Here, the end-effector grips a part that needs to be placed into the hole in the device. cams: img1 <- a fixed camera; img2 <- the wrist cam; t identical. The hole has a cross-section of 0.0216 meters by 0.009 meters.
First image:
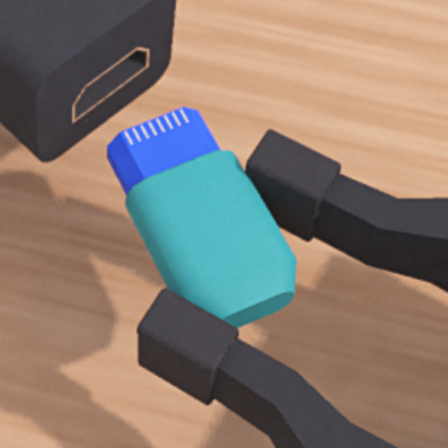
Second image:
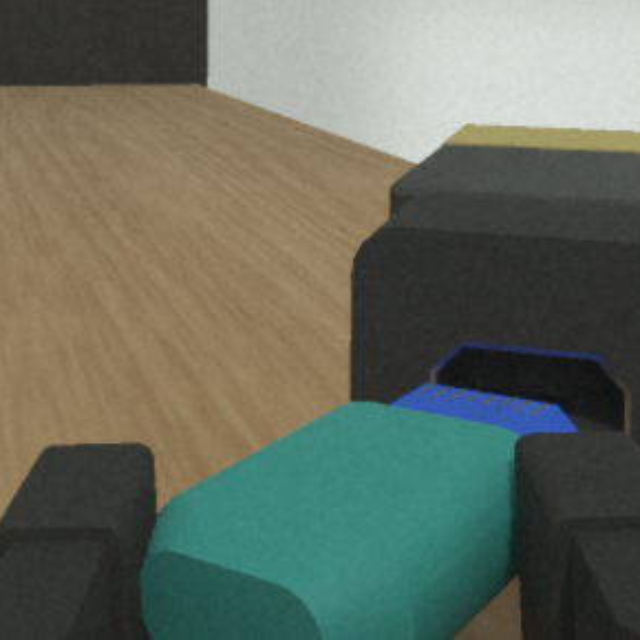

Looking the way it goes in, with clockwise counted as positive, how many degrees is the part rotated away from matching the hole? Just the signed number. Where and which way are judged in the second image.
-3

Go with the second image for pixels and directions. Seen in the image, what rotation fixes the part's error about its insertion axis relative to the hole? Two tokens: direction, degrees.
clockwise 3

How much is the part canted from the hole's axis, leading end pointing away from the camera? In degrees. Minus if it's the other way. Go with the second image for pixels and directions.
-6

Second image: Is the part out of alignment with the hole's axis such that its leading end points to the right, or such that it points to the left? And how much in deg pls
right, 18°

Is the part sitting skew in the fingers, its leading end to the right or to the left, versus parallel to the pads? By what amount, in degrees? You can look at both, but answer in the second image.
right, 34°
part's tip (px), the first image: (151,129)
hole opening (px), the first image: (111,80)
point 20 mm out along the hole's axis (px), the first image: (175,137)
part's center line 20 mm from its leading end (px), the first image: (193,205)
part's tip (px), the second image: (492,433)
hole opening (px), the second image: (527,391)
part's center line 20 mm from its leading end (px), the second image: (398,501)
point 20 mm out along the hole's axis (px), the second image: (511,453)
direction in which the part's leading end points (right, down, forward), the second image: [0.60, -0.05, 0.80]
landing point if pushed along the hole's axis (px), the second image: (506,388)
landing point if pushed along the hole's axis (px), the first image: (102,86)
